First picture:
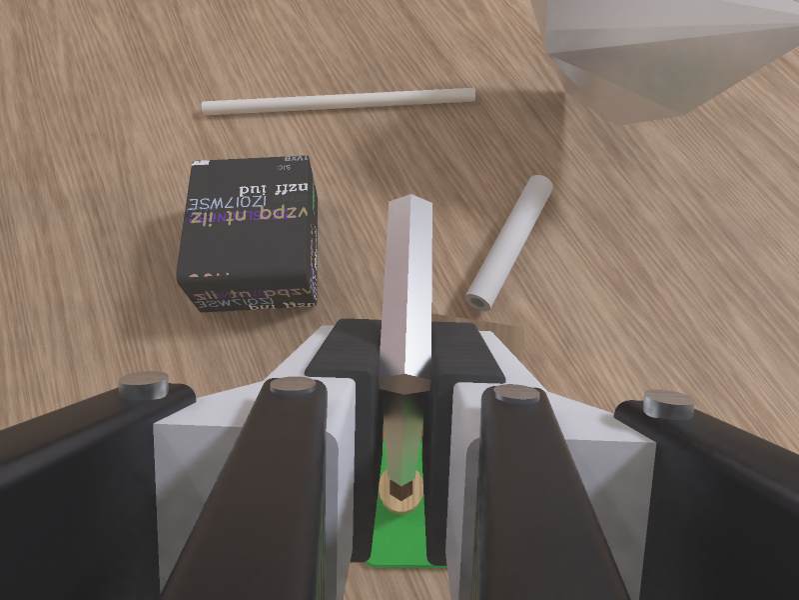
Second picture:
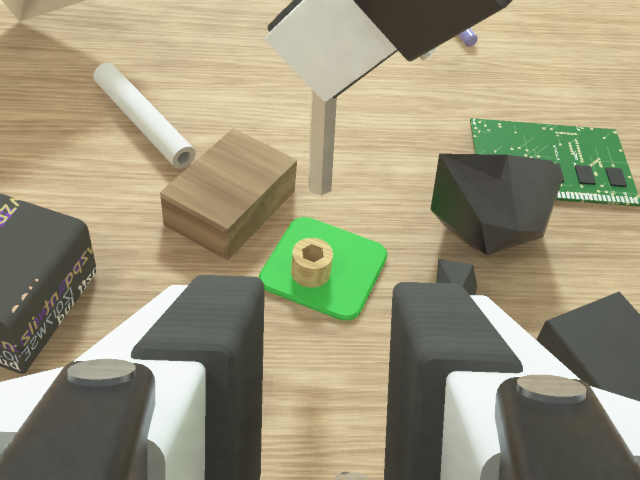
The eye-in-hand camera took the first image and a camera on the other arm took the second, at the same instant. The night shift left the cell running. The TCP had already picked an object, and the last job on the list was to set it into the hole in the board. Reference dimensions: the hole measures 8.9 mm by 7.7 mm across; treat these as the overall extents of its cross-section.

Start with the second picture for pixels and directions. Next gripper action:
Tilt the object's back end 2.9° to the right, pivoting on its lower end. Then push it straight in.
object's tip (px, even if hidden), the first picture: (401,470)
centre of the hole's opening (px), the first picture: (401,487)
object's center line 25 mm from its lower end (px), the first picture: (402,447)
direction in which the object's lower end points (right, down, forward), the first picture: [0.00, 0.50, 0.87]
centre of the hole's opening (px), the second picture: (312,253)
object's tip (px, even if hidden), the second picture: (319,188)
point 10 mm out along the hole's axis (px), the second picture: (314,235)
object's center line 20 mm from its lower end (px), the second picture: (321,142)
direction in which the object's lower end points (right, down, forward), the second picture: [-0.03, 0.67, 0.74]
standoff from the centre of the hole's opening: 34 mm
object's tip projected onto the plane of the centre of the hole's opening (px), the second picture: (312,253)
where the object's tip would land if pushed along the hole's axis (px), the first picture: (401,486)
